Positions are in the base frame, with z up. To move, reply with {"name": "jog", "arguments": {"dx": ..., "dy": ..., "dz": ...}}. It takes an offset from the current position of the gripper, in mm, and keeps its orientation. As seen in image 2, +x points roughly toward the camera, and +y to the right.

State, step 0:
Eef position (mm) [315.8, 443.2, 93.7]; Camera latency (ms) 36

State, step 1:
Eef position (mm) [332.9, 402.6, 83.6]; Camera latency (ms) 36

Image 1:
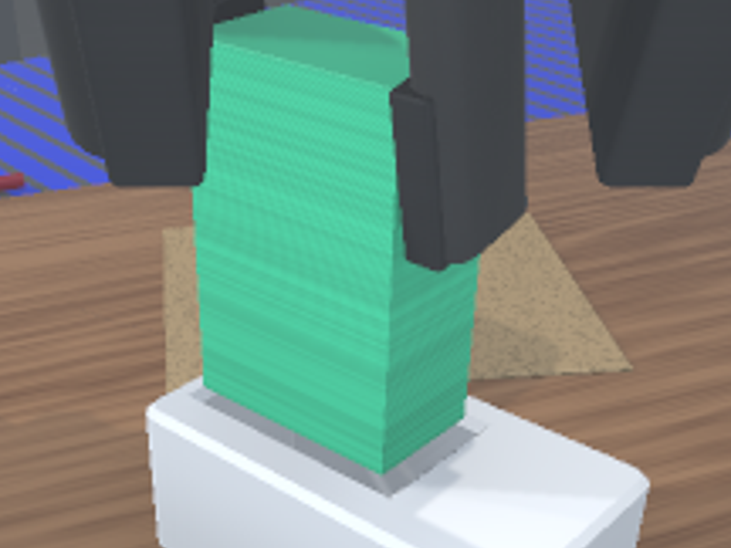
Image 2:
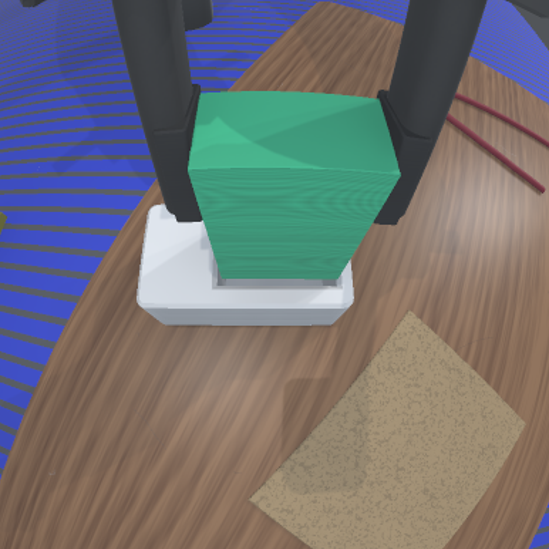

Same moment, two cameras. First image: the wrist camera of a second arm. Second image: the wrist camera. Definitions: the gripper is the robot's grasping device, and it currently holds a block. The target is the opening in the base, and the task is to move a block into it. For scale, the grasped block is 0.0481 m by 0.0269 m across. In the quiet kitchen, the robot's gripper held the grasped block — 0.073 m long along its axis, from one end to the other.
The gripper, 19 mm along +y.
{"name": "jog", "arguments": {"dx": 0.0, "dy": 19.0, "dz": 0.0}}
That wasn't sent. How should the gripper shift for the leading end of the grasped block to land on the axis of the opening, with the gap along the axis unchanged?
{"name": "jog", "arguments": {"dx": 0.5, "dy": -1.1, "dz": 0.0}}
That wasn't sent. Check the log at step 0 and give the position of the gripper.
[315.8, 443.2, 93.7]
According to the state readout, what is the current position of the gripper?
[332.9, 402.6, 83.6]
